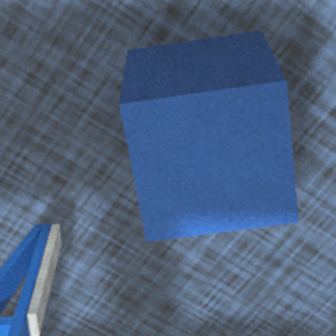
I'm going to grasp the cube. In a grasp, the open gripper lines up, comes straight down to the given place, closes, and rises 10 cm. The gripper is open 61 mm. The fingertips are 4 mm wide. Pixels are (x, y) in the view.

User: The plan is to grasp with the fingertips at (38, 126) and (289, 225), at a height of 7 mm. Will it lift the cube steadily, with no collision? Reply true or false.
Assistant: false
